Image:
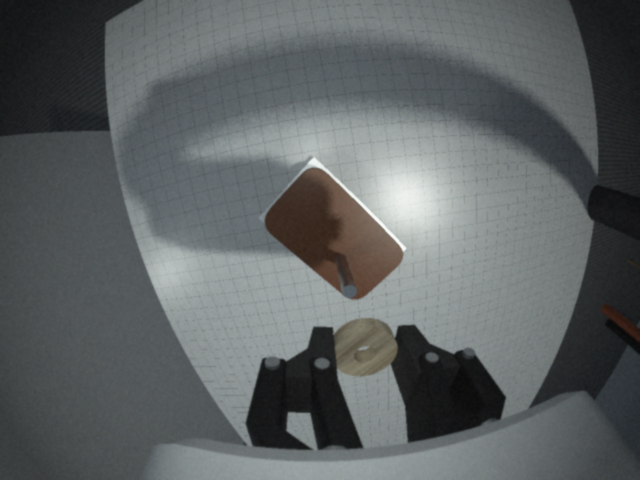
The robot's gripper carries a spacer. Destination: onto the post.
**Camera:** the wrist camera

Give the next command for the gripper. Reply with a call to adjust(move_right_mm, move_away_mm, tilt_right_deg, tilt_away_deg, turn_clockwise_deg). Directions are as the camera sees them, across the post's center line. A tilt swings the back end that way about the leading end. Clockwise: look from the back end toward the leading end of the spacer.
adjust(0.0, -0.2, 0, 0, 0)
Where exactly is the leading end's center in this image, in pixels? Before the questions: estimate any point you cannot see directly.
[362, 342]
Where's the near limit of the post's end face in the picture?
[347, 285]
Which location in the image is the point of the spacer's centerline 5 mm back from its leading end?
[364, 350]
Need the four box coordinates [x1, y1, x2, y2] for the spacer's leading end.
[331, 317, 392, 364]
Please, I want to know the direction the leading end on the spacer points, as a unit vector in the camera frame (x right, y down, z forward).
[-0.02, -0.32, 0.95]
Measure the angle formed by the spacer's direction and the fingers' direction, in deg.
0°
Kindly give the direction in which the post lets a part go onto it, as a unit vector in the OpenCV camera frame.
[-0.03, -0.32, 0.95]
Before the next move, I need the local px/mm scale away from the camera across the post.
1.6
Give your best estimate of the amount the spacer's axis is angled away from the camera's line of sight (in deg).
42°
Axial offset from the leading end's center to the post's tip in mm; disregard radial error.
42 mm
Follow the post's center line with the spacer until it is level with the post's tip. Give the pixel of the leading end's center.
[349, 291]
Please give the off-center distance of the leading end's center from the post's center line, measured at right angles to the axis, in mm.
0 mm
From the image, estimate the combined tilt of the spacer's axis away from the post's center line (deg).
0°
